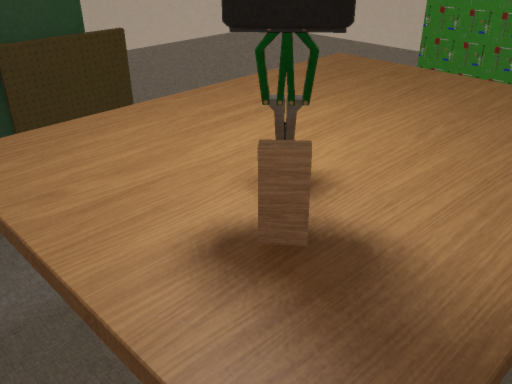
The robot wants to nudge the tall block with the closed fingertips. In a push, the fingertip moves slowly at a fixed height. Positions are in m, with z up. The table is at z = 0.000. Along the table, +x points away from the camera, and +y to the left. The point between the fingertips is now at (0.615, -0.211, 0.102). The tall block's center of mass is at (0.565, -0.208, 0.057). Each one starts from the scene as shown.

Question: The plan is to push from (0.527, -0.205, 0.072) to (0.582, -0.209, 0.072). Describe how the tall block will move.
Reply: It starts to tip over.

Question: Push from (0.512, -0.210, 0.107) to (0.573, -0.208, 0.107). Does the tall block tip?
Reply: Yes

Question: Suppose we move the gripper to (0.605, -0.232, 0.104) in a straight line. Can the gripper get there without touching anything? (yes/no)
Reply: yes
